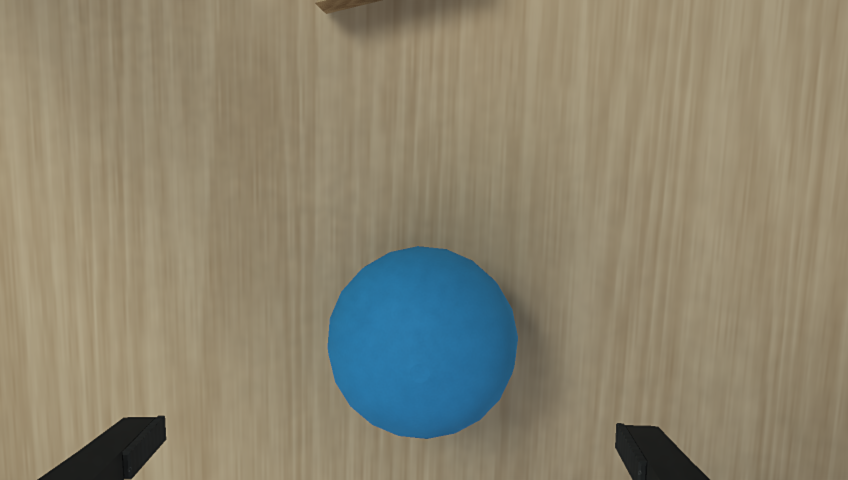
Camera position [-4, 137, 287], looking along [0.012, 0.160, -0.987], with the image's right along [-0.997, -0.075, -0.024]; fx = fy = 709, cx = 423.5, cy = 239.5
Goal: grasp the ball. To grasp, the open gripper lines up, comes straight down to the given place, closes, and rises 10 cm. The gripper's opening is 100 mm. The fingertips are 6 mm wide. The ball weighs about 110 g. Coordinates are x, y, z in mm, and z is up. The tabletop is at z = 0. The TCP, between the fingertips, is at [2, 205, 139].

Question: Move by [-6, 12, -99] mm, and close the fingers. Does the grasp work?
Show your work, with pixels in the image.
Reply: Open fingertips: [286, 344] and [562, 348]
Their height above the table: 40 mm
Way in: clear.
The fingers overlap it by 29 mm from their tips.
Width at the pads: 67 mm
Once gripped, the pads press on it about 10° from head-on.
Weight: about 110 g
Center of mass: [422, 340], 1 mm horizontally from the middle of where it's gripped
The pads can hold that.
Answer: Yes
